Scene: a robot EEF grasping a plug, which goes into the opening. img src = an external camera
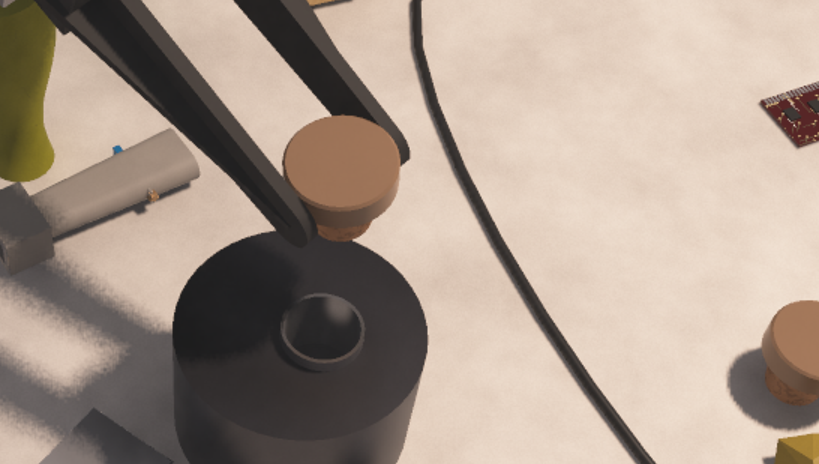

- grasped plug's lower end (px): (340, 214)
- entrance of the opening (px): (322, 327)
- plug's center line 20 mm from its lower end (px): (340, 181)
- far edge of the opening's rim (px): (326, 296)
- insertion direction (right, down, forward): [0.00, 0.56, 0.83]
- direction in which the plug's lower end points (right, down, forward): [0.09, 0.48, 0.87]
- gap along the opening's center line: 39.0 mm
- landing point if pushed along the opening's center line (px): (331, 281)
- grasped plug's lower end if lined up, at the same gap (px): (331, 262)
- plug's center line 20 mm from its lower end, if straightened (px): (346, 177)

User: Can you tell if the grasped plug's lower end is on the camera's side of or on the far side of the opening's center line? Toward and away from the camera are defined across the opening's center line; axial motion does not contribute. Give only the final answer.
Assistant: far side

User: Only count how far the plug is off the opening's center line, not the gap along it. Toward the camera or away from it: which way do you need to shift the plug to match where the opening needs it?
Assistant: Toward

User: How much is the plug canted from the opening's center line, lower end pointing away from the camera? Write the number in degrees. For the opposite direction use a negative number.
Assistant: 6

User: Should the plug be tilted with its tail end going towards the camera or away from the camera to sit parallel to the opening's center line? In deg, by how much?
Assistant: away, 6 deg

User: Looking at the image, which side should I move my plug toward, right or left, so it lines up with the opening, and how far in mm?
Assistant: Left, 0.9 mm

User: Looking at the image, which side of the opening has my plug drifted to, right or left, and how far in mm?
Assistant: Right, 0.9 mm
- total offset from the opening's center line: 21.4 mm
